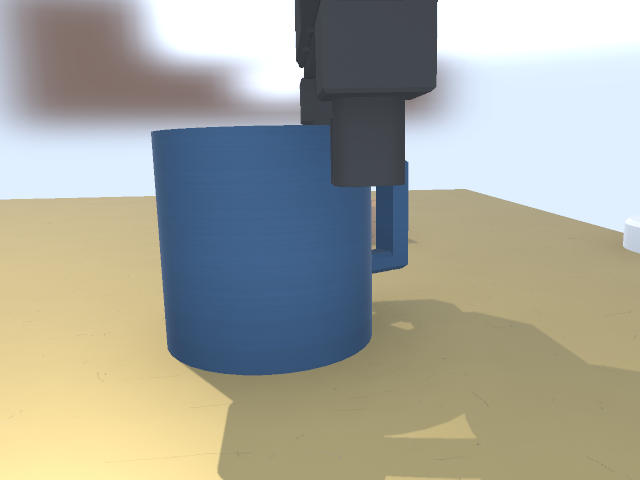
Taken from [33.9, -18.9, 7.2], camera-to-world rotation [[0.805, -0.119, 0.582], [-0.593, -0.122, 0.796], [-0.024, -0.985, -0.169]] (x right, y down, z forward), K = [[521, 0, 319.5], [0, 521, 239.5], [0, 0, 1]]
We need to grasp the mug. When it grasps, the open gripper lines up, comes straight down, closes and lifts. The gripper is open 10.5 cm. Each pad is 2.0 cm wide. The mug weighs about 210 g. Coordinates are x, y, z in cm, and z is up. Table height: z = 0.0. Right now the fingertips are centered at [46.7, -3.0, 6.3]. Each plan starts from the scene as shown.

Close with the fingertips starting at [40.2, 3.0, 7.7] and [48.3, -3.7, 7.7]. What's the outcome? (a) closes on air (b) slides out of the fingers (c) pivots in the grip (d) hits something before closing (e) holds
e

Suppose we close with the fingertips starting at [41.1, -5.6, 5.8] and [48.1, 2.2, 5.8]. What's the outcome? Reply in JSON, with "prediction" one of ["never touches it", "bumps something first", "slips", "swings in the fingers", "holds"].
{"prediction": "holds"}

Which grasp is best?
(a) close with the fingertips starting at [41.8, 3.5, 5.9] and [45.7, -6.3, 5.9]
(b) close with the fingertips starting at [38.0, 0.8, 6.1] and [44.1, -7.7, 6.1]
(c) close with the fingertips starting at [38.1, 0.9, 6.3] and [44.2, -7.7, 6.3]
(a)

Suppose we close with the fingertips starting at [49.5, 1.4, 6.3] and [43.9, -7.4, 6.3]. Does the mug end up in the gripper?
Yes

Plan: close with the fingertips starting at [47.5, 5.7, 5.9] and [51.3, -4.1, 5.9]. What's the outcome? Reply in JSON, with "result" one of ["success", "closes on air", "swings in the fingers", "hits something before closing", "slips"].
{"result": "success"}

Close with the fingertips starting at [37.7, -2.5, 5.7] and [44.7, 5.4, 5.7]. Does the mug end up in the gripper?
No.

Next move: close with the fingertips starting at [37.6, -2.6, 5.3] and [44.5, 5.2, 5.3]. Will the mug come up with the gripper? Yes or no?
No

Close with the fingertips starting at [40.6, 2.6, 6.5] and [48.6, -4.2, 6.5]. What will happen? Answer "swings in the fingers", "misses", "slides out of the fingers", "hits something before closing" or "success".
success
